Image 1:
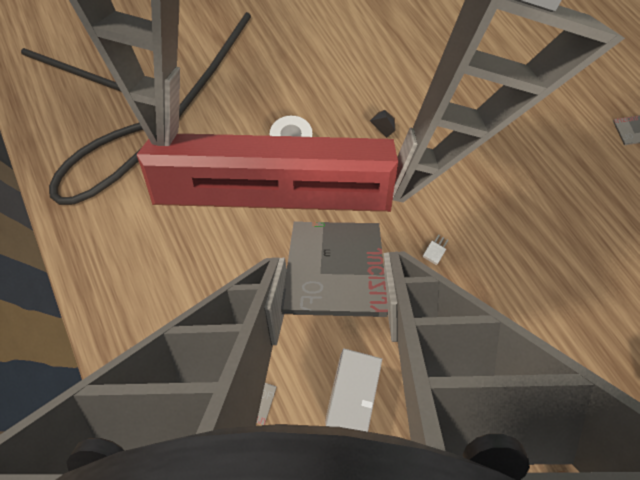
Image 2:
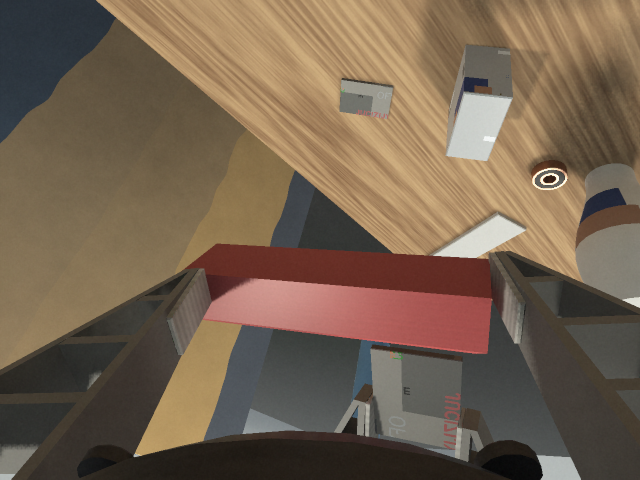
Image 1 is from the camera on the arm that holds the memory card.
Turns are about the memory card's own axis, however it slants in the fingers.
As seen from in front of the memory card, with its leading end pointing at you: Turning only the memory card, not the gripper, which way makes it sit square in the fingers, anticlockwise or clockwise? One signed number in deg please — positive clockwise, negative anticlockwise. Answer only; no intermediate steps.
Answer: 5
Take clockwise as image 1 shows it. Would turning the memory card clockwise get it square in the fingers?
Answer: No
